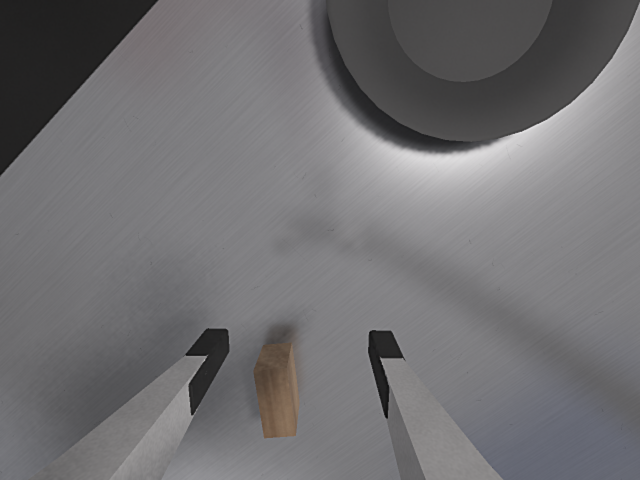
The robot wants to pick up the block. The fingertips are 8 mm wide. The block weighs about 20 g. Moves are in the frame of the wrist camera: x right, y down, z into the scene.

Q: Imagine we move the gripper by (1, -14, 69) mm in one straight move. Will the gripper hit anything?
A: No.

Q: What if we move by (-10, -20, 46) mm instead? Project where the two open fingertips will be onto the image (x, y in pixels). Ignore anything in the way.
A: (237, 276) and (337, 277)

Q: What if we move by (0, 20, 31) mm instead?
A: (248, 357) and (358, 359)
